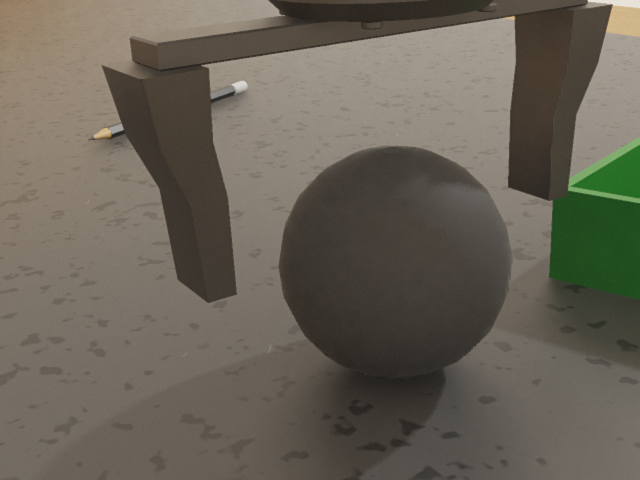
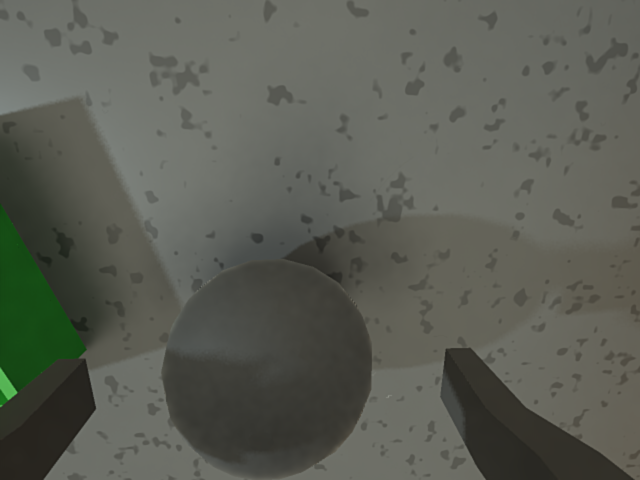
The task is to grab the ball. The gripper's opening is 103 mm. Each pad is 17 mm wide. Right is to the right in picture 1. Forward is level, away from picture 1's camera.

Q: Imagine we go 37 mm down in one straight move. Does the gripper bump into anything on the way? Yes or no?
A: Yes
